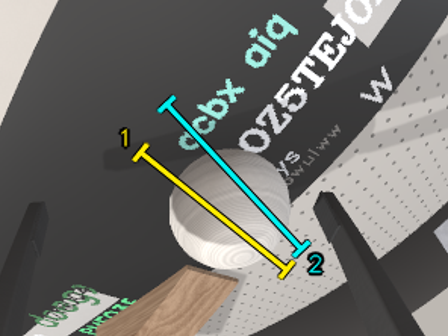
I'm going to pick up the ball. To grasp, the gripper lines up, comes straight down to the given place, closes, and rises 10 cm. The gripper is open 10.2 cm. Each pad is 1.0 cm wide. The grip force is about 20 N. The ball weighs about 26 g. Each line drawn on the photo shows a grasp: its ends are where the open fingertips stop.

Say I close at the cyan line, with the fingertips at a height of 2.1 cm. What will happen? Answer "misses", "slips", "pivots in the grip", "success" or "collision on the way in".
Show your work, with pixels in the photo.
Open fingertips: [166, 104] and [301, 249]
Way in: clear.
The fingers overlap it by 2.2 cm from their tips.
Width at the pads: 4.2 cm
Once gripped, the pads press on it about 20° from head-on.
Weight: about 26 g
Center of mass: [229, 208], 0.9 cm horizontally from the middle of where it's gripped
The pads can hold that.
Answer: success
